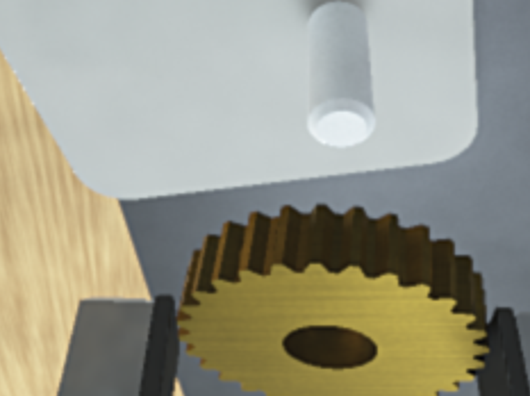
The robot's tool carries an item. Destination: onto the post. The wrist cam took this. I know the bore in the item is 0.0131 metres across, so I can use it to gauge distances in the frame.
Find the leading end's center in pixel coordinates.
(334, 291)
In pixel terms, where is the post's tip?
(341, 129)
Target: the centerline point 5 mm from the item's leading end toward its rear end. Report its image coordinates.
(331, 323)
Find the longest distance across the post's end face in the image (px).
50 px
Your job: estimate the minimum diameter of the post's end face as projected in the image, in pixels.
35 px
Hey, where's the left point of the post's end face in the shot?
(316, 130)
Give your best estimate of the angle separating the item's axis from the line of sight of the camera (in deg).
60 deg
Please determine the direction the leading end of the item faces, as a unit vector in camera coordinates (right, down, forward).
[0.09, -0.75, 0.65]
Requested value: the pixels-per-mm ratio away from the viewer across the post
3.7
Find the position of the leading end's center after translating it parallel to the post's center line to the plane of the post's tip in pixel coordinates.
(329, 94)
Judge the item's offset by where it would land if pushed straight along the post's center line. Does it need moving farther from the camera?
Yes.
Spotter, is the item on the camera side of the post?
Yes
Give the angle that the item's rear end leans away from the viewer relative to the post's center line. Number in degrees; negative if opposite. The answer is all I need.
3
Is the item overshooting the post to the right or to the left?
left
